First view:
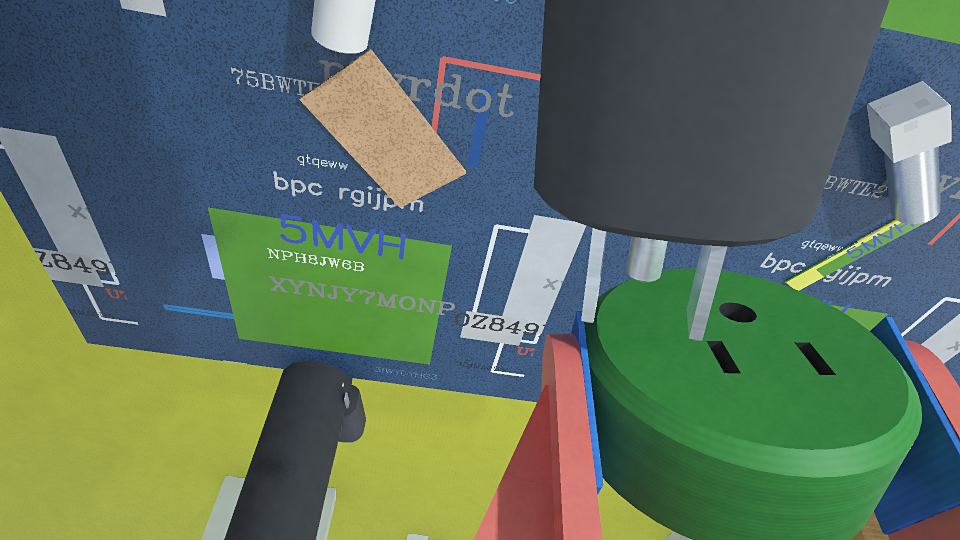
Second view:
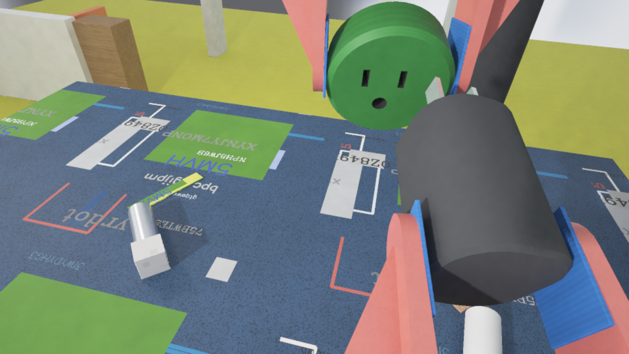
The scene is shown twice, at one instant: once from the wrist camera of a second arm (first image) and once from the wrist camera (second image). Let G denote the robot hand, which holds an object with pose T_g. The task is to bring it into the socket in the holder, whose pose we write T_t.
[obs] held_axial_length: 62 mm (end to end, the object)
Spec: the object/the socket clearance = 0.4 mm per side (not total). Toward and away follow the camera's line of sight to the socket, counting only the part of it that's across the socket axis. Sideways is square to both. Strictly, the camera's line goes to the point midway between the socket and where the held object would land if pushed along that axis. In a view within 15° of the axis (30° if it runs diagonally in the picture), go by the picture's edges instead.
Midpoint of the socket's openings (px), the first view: [753, 334]
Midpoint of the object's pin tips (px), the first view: [641, 297]
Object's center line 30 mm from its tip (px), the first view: [686, 60]
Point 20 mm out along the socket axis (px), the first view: [793, 210]
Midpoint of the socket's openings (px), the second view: [381, 90]
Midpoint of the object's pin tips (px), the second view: [441, 101]
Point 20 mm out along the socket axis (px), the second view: [385, 130]
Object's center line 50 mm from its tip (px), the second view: [473, 235]
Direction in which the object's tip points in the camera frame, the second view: [0.06, -0.80, 0.60]
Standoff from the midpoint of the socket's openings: 8.8 mm
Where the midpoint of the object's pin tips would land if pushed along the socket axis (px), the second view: [437, 84]
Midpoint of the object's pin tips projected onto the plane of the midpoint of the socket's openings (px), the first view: [631, 348]
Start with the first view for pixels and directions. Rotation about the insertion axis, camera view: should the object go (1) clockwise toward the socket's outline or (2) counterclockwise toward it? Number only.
2
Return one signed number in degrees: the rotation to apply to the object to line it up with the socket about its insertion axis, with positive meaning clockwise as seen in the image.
-15
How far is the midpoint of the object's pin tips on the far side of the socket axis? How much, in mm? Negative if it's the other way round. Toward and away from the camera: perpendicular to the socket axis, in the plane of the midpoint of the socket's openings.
-11.5
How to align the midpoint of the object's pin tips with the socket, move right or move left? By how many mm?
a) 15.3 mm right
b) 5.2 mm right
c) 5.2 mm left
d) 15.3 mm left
a
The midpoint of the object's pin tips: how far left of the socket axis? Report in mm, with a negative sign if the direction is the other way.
15.3
